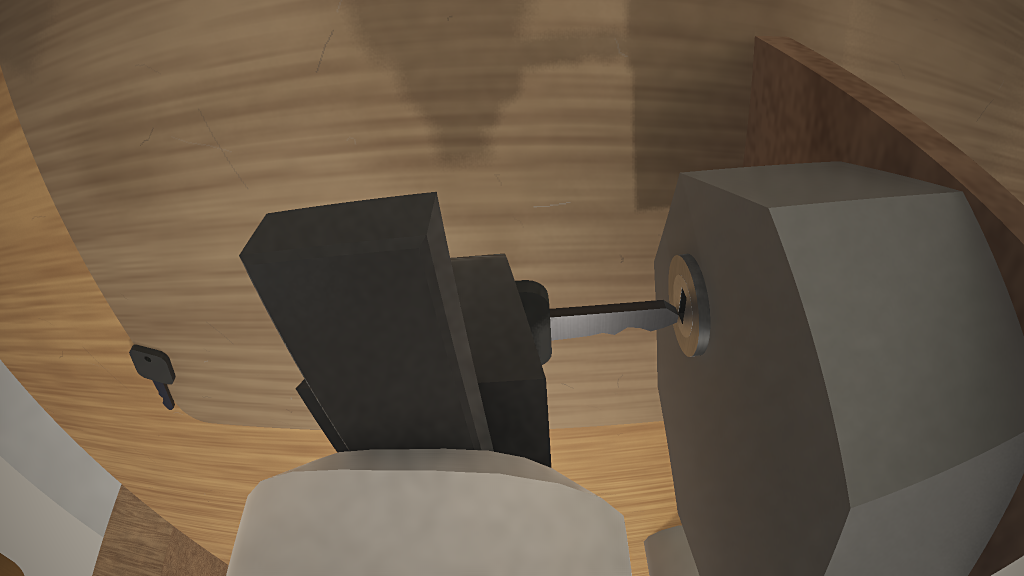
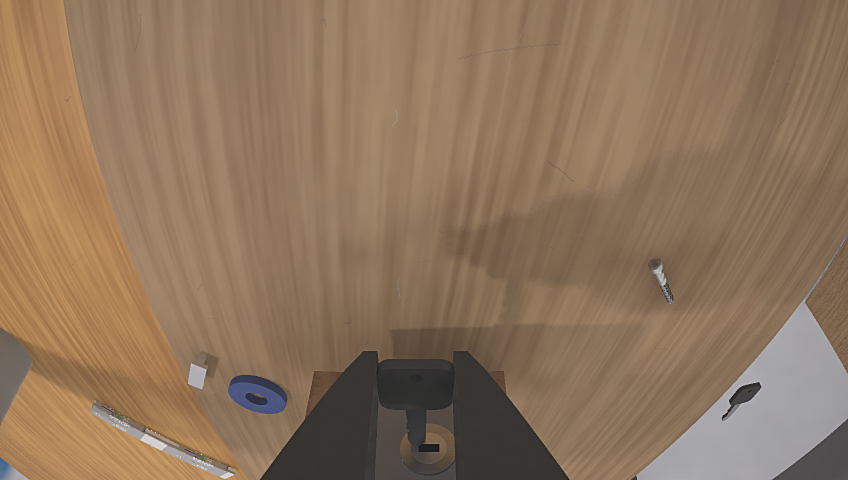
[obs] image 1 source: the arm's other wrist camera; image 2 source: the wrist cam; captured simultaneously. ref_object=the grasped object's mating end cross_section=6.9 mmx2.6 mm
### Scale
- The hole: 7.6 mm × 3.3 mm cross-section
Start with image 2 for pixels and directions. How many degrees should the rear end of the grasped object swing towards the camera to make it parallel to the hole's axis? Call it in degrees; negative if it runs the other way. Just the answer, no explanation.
+2

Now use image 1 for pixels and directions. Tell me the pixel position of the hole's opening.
[682, 306]

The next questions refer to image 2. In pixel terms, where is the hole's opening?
[428, 448]

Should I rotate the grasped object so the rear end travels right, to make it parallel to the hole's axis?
no

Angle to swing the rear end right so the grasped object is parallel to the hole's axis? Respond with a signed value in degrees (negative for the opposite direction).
-3

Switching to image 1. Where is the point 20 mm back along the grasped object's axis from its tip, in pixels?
[583, 322]

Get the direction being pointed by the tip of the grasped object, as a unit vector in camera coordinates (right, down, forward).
[1.00, -0.08, -0.06]

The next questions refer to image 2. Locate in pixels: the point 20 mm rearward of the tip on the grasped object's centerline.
[415, 415]

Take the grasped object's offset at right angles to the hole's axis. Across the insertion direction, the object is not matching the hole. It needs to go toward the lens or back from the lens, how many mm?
Toward the lens, 2.6 mm.

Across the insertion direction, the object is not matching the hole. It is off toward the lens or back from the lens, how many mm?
Back from the lens, 2.6 mm.

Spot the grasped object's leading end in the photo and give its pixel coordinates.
[416, 442]

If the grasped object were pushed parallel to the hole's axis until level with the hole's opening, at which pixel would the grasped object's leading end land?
[416, 442]

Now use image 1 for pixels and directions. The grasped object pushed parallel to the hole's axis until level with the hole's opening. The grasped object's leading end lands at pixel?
[677, 314]

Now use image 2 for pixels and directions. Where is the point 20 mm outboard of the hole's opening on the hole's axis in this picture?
[427, 423]

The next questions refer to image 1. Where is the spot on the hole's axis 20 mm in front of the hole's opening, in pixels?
[585, 319]

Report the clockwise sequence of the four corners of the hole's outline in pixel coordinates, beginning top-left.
[682, 286], [686, 298], [682, 324], [678, 313]

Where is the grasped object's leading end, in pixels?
[676, 314]
